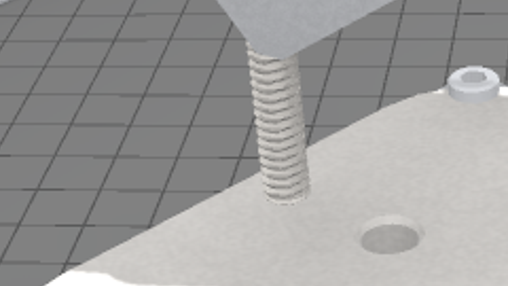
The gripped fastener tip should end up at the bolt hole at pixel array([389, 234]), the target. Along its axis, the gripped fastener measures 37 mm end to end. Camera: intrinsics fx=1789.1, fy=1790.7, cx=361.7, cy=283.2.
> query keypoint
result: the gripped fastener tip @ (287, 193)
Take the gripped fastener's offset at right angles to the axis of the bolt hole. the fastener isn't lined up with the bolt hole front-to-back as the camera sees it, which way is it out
back, away from the camera
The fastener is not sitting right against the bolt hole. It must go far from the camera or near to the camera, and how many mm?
Near to the camera, by 2.8 mm.
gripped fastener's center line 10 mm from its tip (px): (278, 107)
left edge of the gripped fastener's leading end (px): (263, 195)
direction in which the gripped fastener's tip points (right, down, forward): [0.07, 0.82, 0.57]
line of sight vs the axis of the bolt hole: 57°
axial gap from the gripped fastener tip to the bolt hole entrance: 4.2 mm
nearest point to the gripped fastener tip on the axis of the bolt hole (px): (387, 199)
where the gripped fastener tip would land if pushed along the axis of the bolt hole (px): (290, 228)
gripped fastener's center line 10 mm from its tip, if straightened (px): (278, 107)
